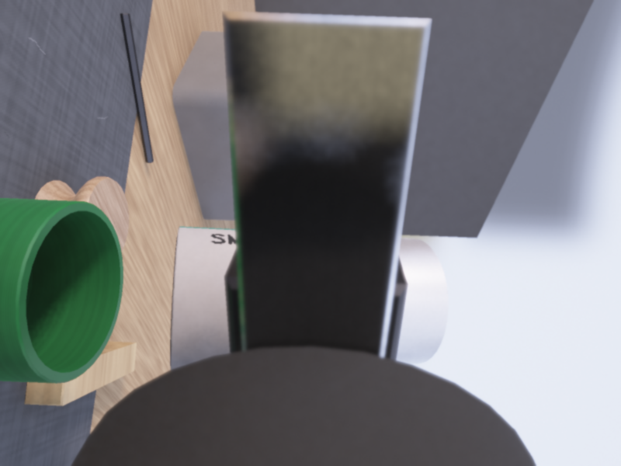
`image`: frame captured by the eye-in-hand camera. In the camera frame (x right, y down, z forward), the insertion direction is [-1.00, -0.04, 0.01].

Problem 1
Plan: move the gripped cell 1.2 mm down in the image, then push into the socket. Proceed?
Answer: Not yet. That move goes the wrong way. Swing the gripped cell's rear end 2° down in the image and 17° closer to the camera, pivoting on its leading end. Move the gripped cell 1.2 mm up in the image. Then guide it straight in.

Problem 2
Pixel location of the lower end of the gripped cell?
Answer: (174, 298)

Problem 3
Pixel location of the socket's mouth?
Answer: (82, 289)

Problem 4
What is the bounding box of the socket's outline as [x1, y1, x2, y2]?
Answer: [26, 210, 120, 372]

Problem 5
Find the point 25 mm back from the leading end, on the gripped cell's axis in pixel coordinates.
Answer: (282, 299)

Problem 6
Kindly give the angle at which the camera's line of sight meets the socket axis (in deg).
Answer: 61

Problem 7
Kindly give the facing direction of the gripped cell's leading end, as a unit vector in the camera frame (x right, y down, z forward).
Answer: [-0.96, -0.05, -0.29]

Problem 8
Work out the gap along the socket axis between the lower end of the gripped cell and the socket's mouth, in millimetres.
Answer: 21.0

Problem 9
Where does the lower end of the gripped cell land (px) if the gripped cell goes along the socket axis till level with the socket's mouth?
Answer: (82, 294)
